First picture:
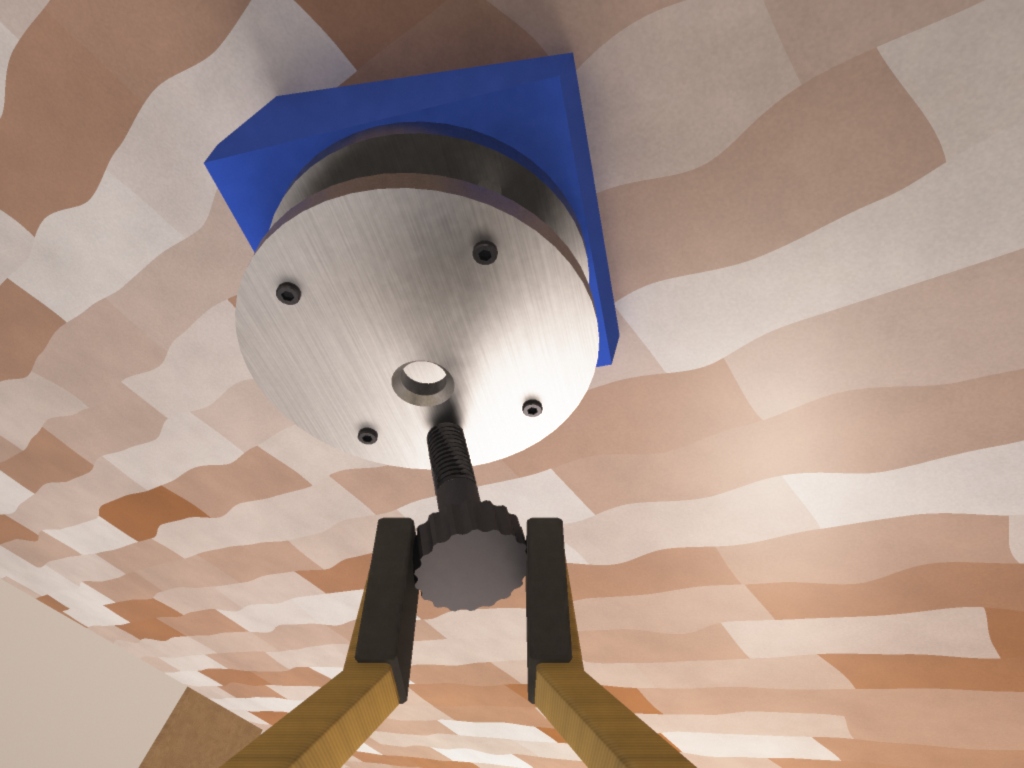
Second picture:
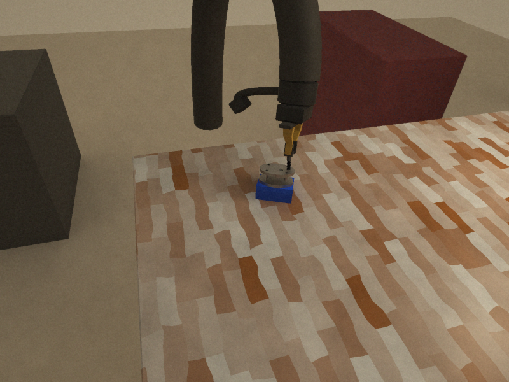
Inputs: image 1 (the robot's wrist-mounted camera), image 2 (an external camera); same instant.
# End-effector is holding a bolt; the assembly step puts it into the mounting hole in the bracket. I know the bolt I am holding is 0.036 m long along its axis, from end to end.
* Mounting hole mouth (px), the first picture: (423, 384)
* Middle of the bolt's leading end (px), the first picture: (445, 436)
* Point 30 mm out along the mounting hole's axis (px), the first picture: (405, 511)
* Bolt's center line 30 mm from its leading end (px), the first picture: (467, 544)
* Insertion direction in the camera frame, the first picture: [0.00, -0.67, 0.74]
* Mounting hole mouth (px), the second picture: (281, 169)
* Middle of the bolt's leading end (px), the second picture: (288, 169)
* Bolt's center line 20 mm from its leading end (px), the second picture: (289, 159)
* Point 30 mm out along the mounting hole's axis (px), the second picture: (282, 154)
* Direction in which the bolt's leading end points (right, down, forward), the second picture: [-0.01, 0.99, 0.15]
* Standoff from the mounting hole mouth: 1 mm
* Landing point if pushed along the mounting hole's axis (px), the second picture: (288, 170)
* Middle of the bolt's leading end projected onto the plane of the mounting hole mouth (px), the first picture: (445, 432)
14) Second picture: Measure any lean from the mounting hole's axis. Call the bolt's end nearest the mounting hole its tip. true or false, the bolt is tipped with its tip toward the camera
true
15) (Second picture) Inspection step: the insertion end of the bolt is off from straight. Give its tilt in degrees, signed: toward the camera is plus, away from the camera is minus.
14°
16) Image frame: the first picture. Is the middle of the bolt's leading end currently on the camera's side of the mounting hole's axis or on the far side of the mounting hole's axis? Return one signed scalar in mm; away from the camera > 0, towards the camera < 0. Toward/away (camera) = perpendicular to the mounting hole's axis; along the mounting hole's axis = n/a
13
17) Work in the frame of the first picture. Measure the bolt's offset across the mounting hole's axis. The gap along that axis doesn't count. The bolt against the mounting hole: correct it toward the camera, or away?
toward the camera
